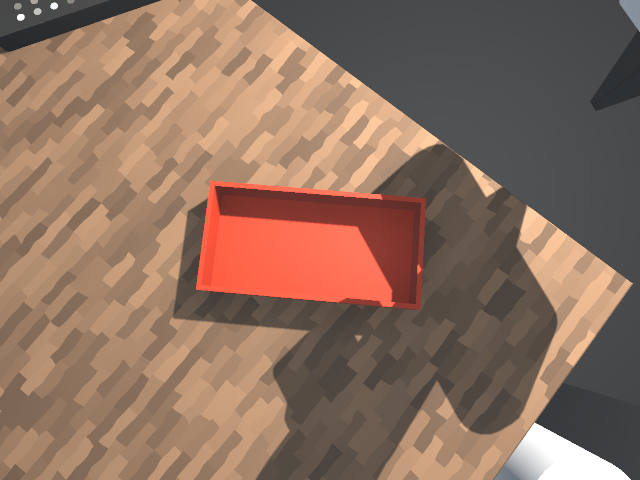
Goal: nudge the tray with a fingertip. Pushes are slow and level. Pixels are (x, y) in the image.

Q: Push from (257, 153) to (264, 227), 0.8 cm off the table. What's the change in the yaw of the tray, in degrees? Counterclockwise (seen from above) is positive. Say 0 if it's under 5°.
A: 19
